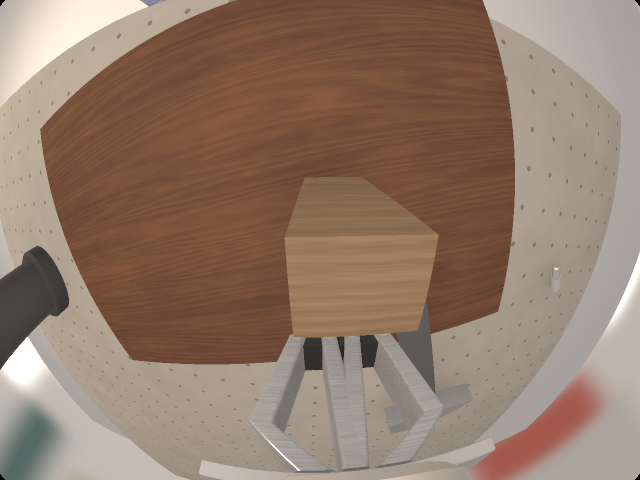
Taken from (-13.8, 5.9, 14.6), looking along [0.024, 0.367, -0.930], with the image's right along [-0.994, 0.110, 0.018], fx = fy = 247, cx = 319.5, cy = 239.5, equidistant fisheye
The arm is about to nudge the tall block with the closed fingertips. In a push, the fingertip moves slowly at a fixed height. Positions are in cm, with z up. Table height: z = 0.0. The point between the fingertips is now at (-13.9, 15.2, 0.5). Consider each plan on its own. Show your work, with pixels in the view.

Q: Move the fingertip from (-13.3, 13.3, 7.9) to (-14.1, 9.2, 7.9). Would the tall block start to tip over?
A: Center of mass: (341, 225)
Path: (323, 352) to (337, 257)
The push is 7.9 cm up, and the edge of the base is 1.6 cm past the center of mass.
Tipping takes table friction over about 0.2, and most tables have more.
Answer: Yes

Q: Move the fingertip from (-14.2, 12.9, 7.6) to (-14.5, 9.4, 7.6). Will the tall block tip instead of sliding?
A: Center of mass: (341, 225)
Path: (345, 337) to (349, 257)
The push is 7.6 cm up, and the edge of the base is 1.4 cm past the center of mass.
Tipping takes table friction over about 0.2, and most tables have more.
Answer: Yes
